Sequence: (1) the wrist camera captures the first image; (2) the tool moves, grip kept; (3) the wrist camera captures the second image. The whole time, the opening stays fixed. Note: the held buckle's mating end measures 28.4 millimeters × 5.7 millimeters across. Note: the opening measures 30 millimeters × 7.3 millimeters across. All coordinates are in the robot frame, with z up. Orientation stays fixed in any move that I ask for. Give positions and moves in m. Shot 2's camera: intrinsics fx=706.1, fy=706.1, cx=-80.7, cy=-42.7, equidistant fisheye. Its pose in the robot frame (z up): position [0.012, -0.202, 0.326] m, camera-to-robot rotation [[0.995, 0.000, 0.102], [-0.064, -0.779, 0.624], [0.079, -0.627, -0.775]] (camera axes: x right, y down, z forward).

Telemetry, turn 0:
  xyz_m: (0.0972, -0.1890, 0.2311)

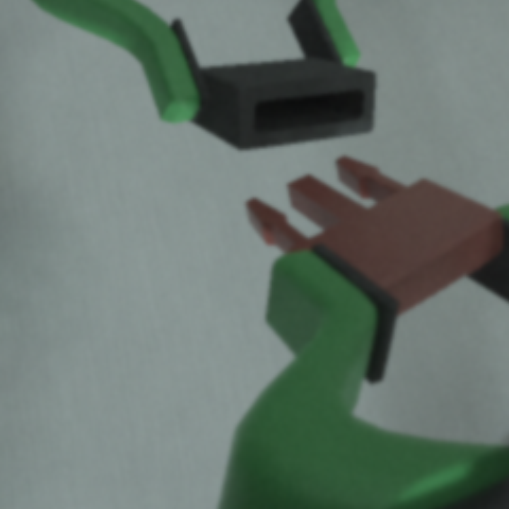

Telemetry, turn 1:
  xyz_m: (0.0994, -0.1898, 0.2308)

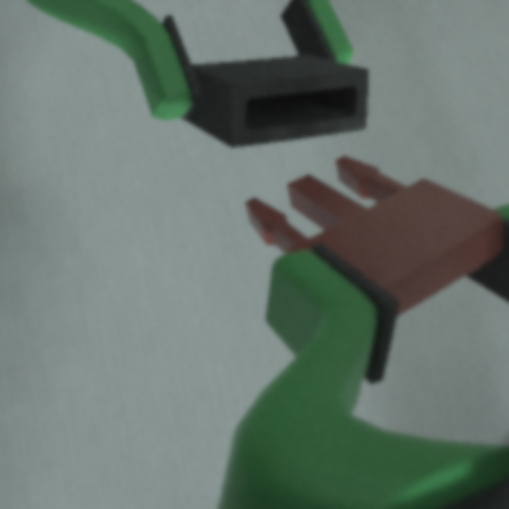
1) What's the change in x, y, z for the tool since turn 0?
(0.0022, -0.0008, -0.0003)
